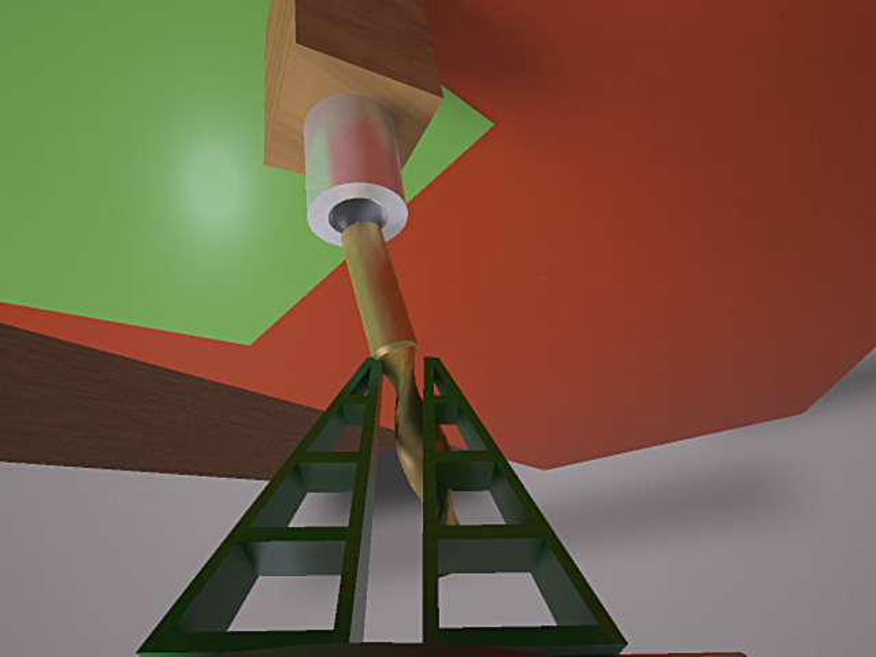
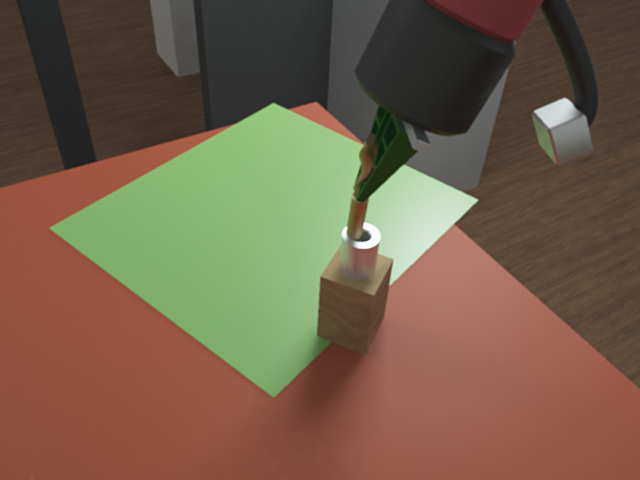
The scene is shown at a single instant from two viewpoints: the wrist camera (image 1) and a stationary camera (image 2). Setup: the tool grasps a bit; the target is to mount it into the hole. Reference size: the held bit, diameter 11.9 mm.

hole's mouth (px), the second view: (361, 235)
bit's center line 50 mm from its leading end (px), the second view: (362, 185)

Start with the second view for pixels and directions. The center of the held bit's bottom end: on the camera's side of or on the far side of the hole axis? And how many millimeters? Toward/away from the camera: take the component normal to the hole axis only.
camera's side, 0.7 mm
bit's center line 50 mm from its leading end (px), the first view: (407, 391)

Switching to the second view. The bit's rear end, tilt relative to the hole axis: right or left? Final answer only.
right

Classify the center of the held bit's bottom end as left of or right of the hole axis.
left

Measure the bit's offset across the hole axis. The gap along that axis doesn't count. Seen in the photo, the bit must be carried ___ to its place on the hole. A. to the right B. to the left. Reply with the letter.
A
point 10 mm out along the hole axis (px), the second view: (362, 224)
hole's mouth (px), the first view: (358, 218)
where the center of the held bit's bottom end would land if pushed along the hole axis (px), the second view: (353, 234)
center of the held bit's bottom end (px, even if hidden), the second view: (353, 234)
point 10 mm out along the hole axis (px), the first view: (361, 247)
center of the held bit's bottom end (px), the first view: (360, 232)
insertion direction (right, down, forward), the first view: [-0.15, -0.89, 0.43]
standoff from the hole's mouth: 0.9 mm
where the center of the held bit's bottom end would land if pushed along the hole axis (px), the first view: (360, 230)

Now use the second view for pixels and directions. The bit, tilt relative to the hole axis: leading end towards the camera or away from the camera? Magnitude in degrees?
away, 8°

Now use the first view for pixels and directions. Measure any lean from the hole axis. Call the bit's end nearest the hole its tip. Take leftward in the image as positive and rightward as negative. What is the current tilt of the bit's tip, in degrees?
8°

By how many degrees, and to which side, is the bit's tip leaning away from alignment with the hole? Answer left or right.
8 degrees, left
